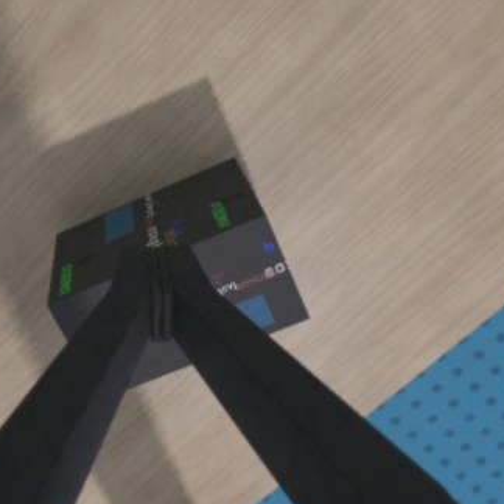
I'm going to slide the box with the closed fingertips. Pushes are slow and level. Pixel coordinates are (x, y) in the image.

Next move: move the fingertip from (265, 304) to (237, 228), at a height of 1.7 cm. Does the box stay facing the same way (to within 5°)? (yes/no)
no
